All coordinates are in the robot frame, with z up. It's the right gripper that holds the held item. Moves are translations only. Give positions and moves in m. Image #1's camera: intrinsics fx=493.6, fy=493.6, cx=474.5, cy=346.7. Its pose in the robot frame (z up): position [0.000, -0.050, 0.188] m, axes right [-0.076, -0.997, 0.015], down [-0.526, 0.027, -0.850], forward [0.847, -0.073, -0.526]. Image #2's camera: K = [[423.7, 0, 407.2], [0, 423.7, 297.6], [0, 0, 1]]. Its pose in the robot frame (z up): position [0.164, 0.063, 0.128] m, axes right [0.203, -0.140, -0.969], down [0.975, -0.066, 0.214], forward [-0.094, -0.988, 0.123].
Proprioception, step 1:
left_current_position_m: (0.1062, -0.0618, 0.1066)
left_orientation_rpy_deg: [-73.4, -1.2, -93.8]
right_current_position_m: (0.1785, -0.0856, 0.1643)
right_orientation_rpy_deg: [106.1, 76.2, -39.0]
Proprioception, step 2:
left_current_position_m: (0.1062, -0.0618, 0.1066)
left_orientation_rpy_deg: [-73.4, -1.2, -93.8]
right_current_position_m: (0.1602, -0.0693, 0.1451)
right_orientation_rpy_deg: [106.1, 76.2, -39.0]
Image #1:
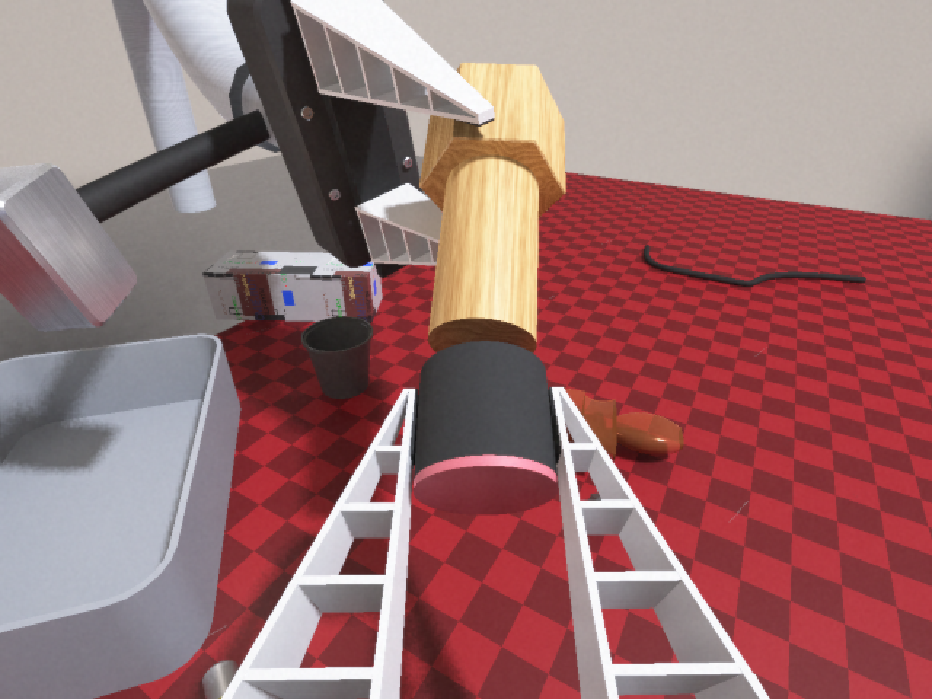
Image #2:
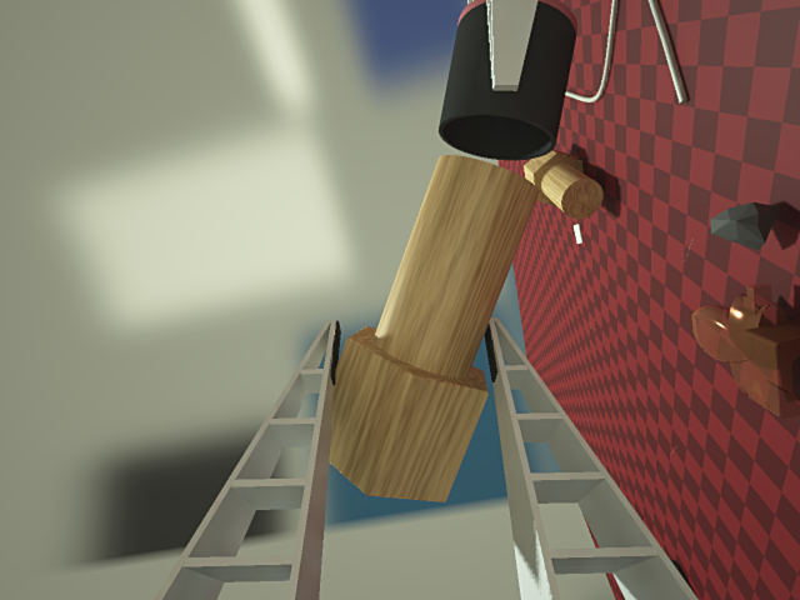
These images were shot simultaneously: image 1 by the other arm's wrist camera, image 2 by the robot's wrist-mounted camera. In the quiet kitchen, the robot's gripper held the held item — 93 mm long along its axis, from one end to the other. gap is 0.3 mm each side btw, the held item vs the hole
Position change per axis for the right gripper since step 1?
(-0.0183, 0.0163, -0.0192)
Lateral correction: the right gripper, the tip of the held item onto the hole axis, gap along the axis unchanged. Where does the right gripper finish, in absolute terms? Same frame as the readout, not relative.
(0.1602, -0.0694, 0.1450)
